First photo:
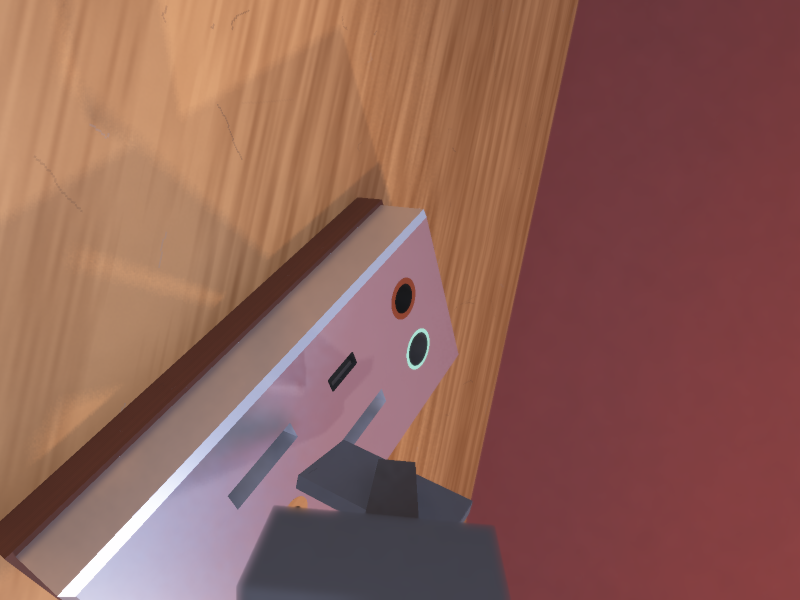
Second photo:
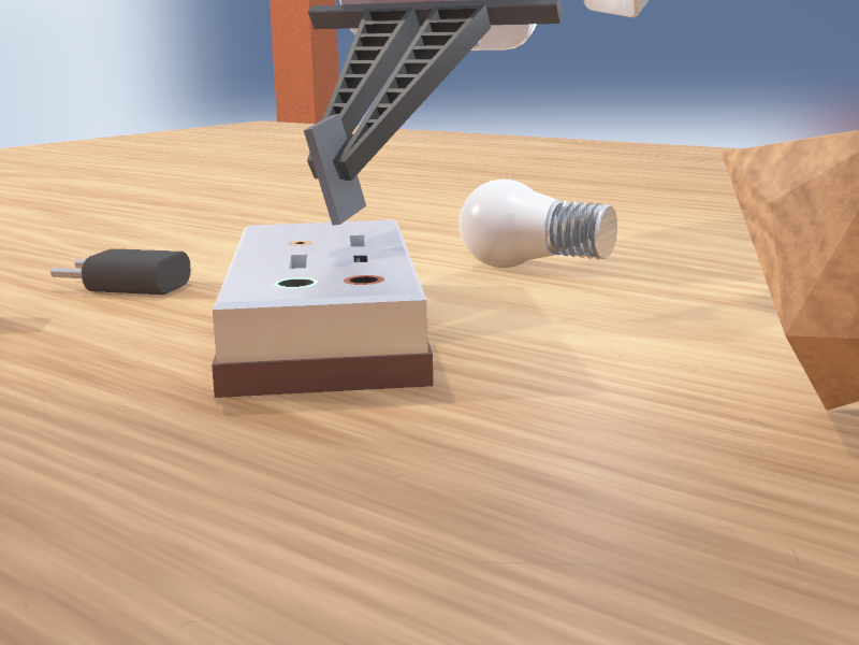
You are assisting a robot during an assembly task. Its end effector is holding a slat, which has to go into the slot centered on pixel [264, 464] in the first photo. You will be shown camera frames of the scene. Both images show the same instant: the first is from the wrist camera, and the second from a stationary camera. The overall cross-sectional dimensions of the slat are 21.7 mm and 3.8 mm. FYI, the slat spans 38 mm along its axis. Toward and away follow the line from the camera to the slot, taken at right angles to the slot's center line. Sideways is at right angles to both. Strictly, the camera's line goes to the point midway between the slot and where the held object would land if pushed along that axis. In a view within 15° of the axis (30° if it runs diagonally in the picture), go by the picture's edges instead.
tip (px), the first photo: [320, 462]
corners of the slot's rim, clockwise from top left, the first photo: [290, 422], [297, 436], [237, 509], [227, 496]
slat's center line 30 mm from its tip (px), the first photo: [426, 514]
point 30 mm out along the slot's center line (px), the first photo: [356, 508]
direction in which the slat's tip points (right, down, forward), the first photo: [-0.88, -0.32, 0.35]
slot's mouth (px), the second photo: [357, 240]
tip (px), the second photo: [349, 215]
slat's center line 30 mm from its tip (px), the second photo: [327, 142]
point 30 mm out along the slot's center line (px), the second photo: [354, 166]
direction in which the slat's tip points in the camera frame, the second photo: [0.26, 0.91, 0.34]
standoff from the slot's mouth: 11.6 mm
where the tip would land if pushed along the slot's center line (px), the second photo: [351, 244]
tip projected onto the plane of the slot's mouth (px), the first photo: [288, 447]
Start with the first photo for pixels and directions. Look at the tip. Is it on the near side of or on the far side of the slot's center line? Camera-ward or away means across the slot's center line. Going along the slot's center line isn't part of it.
far side
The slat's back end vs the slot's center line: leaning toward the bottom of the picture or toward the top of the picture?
down
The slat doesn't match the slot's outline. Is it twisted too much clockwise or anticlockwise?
clockwise
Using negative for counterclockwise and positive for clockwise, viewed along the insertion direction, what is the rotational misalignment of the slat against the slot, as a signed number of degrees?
+31.3°
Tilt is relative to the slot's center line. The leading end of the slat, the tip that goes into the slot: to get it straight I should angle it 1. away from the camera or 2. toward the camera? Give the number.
1
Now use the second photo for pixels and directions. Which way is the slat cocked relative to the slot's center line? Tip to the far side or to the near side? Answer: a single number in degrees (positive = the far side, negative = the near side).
+3.7
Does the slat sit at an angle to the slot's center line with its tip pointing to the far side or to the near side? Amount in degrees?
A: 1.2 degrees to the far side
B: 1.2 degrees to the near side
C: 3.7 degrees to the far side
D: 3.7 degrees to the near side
C
